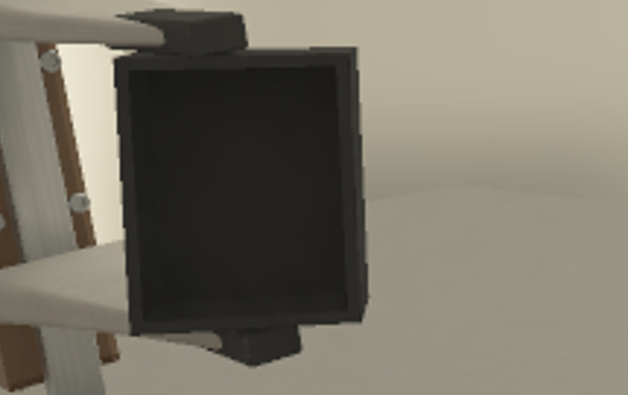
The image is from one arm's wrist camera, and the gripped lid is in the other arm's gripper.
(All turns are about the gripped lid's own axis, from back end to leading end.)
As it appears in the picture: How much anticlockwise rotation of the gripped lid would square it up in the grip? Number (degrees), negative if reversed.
6
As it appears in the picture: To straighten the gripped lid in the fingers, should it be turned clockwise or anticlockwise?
anticlockwise
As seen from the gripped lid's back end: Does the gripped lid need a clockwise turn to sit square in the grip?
yes
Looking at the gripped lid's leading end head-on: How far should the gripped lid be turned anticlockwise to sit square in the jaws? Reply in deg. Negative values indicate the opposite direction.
6
